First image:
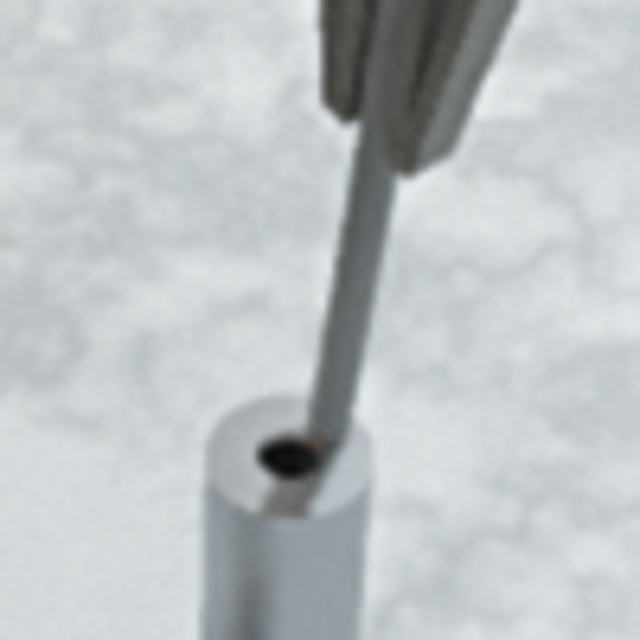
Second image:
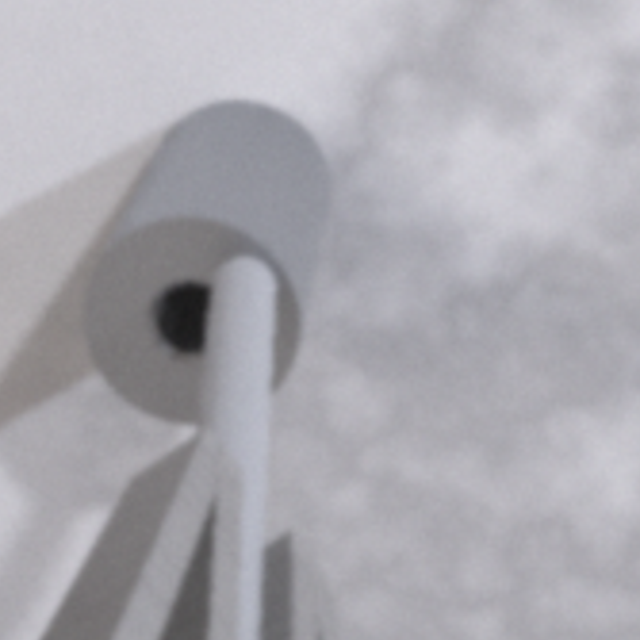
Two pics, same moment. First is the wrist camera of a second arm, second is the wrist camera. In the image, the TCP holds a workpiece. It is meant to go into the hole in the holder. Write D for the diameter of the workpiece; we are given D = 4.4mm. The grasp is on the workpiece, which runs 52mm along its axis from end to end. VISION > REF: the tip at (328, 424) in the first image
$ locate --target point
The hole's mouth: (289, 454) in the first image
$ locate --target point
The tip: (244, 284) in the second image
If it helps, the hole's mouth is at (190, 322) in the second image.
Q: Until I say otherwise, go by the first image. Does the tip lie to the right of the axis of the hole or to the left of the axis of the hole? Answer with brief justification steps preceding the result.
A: Tip at (328, 424), hole at (289, 454)
Gap along the axis ≈ 0.3 mm
Pushed straight in, it lands at (328, 427)
Its miss has a component of 37.0 px to the right
Scale that way ≈ 10.92 px/mm
Offset = 37.0 / 10.92 = 3.4 mm
Answer: Right
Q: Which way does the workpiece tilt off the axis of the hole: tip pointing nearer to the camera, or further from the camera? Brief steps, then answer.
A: Tip at (328, 424)
30 mm back along its center line: (378, 158)
If it were straight, that would be at (347, 145)
The difference has a component of 11.1 px nearer to the camera
At about 8.22 px/mm, that's 11.1 / 8.22 = 1.4 mm
Its tail end leans asin(1.4 / 30) = 3° that way, so its tip points further from the camera
Answer: Further
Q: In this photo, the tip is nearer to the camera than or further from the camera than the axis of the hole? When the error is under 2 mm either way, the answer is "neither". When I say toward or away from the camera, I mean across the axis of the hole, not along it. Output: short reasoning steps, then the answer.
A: The first image: tip at (328, 424), hole at (289, 454)
The second image: tip at (244, 284), hole at (190, 322)
Let g be the gap along the axis, d the offset away from the first image's camera, and s the offset to the right in the first image
s ≈ 3.4 mm
In the first image it looks 2.7 mm out along the axis: 0.73 g + 0.68 d = 2.7
In the second image it looks -3.8 mm out along the axis: 0.39 g - 0.9 d - 0.18 s = -3.8
Solving: g = 0.3 mm, d = 3.7 mm
Answer: Further
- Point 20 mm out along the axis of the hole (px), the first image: (299, 275)
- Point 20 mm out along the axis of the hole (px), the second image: (146, 443)
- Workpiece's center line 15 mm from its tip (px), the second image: (236, 382)
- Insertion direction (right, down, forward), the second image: [0.11, -0.18, 0.98]
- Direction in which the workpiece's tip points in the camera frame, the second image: [0.03, -0.24, 0.97]
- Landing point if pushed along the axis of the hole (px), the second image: (244, 282)
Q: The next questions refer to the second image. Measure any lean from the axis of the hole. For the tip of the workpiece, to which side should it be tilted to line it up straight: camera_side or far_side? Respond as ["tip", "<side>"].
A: ["tip", "far_side"]
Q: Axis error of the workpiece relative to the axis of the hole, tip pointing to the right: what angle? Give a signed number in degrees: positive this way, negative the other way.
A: -5
